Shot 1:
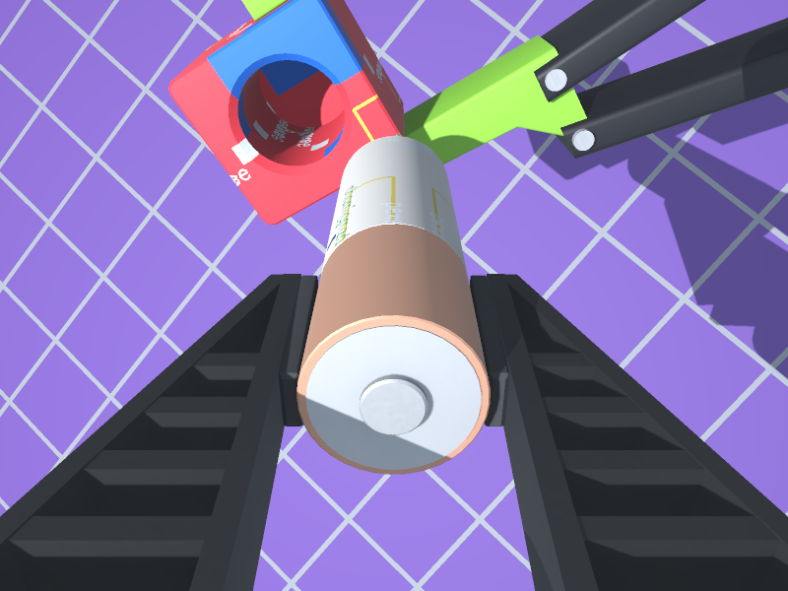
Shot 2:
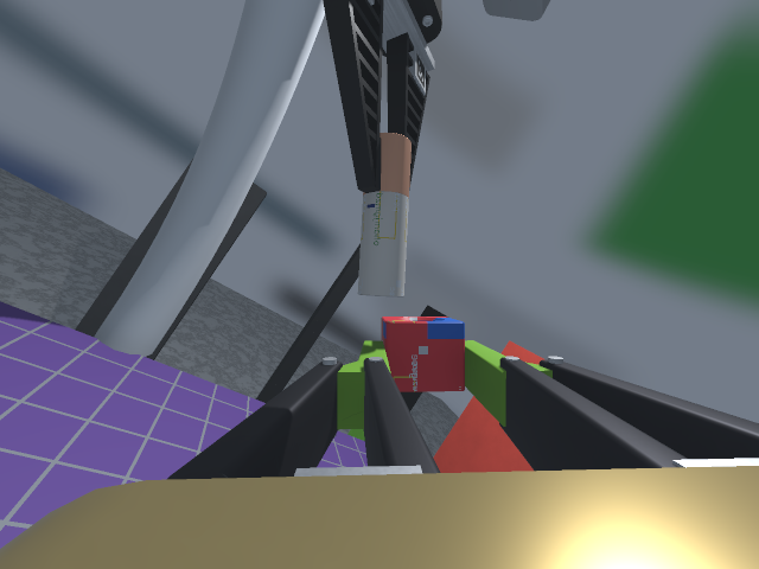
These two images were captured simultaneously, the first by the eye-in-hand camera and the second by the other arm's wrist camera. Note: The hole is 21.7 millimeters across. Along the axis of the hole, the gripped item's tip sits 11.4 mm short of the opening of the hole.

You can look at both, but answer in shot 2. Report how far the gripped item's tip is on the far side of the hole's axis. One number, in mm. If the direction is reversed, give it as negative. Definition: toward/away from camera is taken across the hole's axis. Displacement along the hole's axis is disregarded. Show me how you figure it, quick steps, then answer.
Shot 2: leading end at (380, 295), hole at (419, 319)
Shot 1: leading end at (395, 188), hole at (290, 117)
Let g be the gap along the axis, d the offset away from shot 2's camera, and s the offset to the right in shot 2
s ≈ -18.3 mm
In shot 2 it looks 10.1 mm out along the axis: 1.0 g + 0.08 d = 10.1
In shot 1 it looks 3.7 mm out along the axis: 0.31 g + 0.73 d - 0.6 s = 3.7
Solving: g = 11.3 mm, d = -14.8 mm
Final answer: -14.8
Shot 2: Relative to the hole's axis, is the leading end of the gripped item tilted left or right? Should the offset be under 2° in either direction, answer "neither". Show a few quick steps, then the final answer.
Leading end at (380, 295)
50 mm back along its center line: (386, 186)
If it were straight, that would be at (381, 187)
The difference has a component of 5.1 px right
At about 2.18 px/mm, that's 5.1 / 2.18 = 2.3 mm
Its tail end leans asin(2.3 / 50) = 3° that way, so its leading end points left
Final answer: Left
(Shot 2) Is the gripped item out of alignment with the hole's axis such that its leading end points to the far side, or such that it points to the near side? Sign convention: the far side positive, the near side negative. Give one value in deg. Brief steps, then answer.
If it were straight, the gripped item would be seen about 90° from end-on
It's seen about 89° from end-on
Its tail end leans 90 - 89 = 1° to the near side, so its leading end points to the far side
Final answer: 1
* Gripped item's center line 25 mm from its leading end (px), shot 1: (394, 238)
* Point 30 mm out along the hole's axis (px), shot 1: (267, 170)
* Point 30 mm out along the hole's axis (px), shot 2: (419, 258)
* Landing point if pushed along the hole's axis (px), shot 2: (380, 321)
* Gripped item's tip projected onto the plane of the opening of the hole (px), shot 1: (394, 168)
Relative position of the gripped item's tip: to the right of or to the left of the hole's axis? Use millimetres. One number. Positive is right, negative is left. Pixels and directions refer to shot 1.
22.8
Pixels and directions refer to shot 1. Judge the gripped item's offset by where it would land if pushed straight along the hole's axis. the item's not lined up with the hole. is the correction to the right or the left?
to the left
